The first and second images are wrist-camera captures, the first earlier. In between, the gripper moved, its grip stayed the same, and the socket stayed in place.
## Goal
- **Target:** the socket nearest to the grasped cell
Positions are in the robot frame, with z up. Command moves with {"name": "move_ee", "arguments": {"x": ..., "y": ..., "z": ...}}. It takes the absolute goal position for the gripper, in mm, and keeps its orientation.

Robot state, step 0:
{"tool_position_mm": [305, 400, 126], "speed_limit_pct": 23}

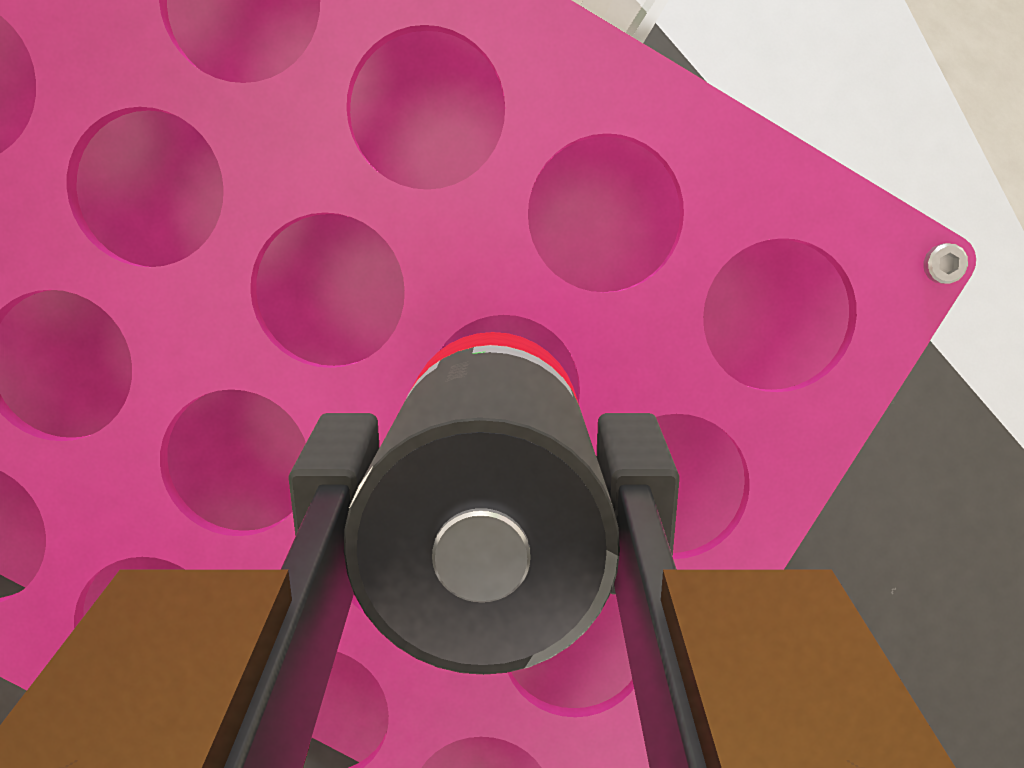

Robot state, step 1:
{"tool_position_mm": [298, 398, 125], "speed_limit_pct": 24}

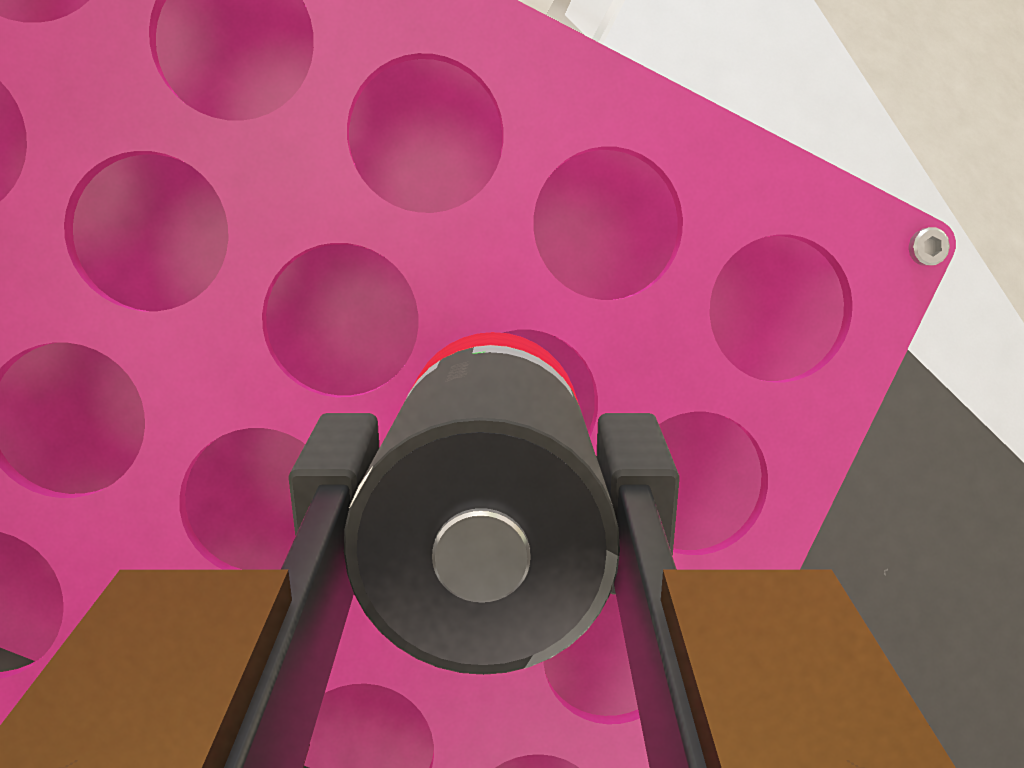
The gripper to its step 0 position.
{"name": "move_ee", "arguments": {"x": 305, "y": 400, "z": 126}}
